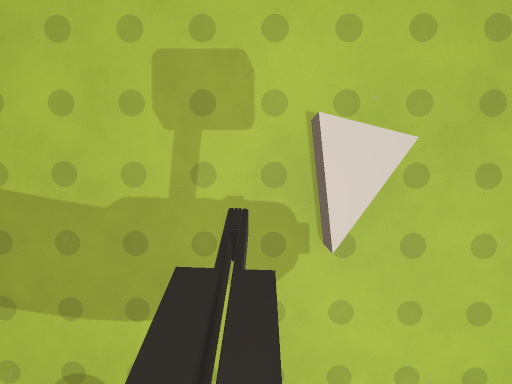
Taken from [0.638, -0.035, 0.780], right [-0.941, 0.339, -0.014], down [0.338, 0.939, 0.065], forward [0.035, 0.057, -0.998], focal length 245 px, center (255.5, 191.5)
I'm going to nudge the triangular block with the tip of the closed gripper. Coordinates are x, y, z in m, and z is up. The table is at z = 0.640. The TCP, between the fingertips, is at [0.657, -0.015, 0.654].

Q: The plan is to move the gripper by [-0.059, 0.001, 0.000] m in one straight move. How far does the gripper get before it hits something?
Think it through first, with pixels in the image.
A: Path of the gripper's tip: [238, 223] to [347, 186]
Height above the table: 0.014 m to 0.014 m
After 0.041 m, a finger hits the triangular block at [326, 185].
Answer: About 0.041 m
